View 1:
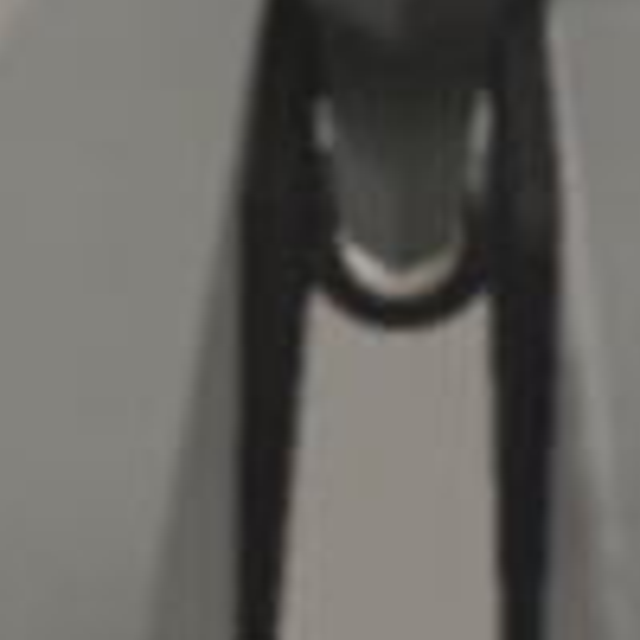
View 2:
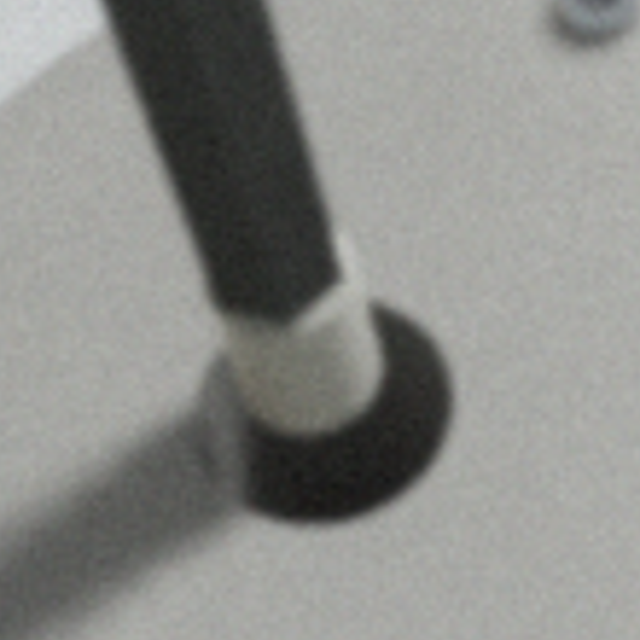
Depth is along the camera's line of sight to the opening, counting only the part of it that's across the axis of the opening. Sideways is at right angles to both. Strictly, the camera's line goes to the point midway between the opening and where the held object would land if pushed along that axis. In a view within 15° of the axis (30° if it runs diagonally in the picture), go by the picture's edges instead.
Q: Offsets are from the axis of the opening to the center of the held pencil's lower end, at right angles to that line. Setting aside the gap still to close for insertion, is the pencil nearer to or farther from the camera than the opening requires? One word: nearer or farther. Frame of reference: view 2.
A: farther
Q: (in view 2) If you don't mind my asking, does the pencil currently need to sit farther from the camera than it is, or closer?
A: closer
